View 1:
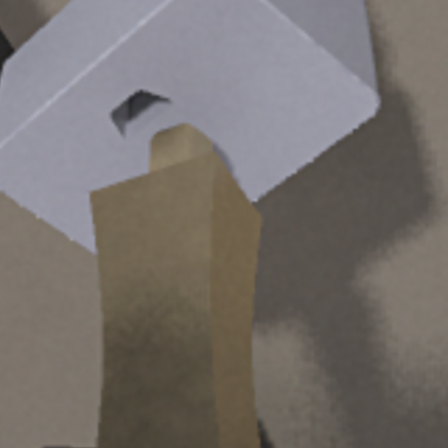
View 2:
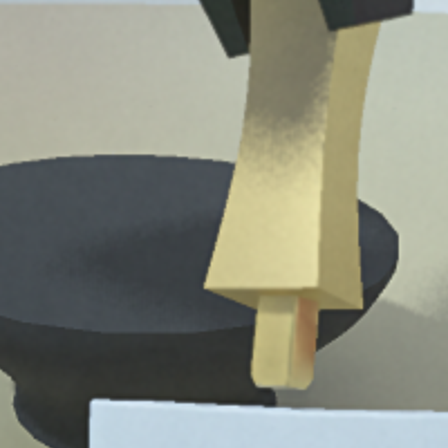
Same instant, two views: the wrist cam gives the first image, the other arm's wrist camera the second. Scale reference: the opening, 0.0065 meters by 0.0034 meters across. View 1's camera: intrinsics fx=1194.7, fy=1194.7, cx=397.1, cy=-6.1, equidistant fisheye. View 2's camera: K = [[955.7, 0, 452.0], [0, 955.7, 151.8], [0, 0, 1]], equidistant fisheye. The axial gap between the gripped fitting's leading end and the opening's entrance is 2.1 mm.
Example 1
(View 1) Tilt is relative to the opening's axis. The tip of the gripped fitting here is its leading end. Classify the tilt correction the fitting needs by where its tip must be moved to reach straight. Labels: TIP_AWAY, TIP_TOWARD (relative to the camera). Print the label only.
TIP_AWAY
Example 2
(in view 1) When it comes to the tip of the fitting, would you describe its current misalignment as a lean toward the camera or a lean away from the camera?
Toward
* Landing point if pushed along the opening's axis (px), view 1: (177, 121)
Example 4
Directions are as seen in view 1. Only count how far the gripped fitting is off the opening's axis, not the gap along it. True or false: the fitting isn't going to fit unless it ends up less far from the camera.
True
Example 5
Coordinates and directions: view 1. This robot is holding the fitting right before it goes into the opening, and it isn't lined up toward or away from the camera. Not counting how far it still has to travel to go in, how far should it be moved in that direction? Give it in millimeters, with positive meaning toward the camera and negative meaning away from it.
+1 mm
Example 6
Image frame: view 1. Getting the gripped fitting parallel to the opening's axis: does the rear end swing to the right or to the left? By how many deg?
Left, 3°
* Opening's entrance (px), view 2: (290, 410)
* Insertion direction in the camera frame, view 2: [-0.01, 0.97, -0.26]
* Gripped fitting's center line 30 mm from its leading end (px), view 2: (307, 87)
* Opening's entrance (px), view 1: (137, 112)
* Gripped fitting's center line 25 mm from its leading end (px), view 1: (178, 369)
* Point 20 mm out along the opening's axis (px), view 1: (122, 272)
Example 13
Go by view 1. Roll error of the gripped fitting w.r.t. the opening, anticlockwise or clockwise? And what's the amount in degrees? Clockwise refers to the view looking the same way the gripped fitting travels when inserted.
Clockwise, 21°
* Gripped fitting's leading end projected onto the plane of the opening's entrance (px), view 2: (276, 409)
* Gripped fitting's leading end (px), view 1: (176, 135)
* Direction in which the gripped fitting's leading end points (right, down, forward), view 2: [-0.05, 0.94, -0.35]
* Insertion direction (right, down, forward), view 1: [-0.10, -0.56, 0.82]
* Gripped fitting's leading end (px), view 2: (276, 386)
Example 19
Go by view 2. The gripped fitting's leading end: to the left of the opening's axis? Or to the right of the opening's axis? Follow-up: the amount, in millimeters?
Left, 1 mm
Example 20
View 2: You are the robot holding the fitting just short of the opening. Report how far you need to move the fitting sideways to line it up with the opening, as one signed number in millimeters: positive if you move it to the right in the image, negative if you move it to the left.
+1 mm
